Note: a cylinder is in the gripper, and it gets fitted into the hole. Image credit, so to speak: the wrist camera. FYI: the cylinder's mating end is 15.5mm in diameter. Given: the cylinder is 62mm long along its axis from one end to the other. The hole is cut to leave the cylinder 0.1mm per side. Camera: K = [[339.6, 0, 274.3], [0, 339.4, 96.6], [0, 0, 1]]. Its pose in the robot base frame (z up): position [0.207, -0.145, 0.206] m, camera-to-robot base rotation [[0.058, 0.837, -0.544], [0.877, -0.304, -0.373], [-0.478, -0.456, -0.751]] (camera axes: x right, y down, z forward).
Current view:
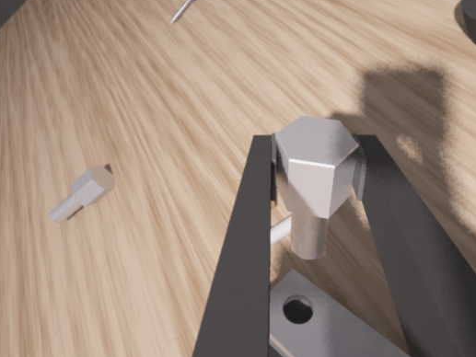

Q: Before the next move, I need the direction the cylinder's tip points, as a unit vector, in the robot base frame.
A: [0.41, -0.46, -0.79]
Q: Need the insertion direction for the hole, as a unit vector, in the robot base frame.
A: [0.56, -0.42, -0.71]
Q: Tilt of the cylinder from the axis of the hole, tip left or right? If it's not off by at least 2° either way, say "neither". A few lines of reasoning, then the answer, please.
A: Tip at [307, 245]
50 mm back along its center line: [314, 163]
If it were straight, that would be at [312, 148]
The difference has a component of 2.3 px right
At about 2.67 px/mm, that's 2.3 / 2.67 = 0.9 mm
Its rear end leans asin(0.9 / 50) = 1° that way, so its tip points left
So: neither
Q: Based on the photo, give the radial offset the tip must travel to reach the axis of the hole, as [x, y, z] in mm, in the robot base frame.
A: [-3.0, -3.2, -0.5]
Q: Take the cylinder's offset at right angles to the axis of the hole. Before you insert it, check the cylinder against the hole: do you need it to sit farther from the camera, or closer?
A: Farther
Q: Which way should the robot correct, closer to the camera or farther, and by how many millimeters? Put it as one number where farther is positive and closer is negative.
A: +3.1 mm
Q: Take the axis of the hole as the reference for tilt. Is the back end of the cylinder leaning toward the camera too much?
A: Yes
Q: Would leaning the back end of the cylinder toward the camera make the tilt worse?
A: Yes
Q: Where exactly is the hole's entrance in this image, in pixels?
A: [298, 308]
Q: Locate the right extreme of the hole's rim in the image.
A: [313, 310]
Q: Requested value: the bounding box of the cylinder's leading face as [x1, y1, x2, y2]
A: [294, 234, 320, 257]
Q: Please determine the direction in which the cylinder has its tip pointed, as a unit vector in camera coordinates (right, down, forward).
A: [0.00, 0.84, 0.54]
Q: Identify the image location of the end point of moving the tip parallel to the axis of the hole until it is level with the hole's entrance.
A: [304, 315]
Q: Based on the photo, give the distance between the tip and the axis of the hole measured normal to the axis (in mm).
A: 4.4 mm
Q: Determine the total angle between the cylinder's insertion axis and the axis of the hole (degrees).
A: 10°
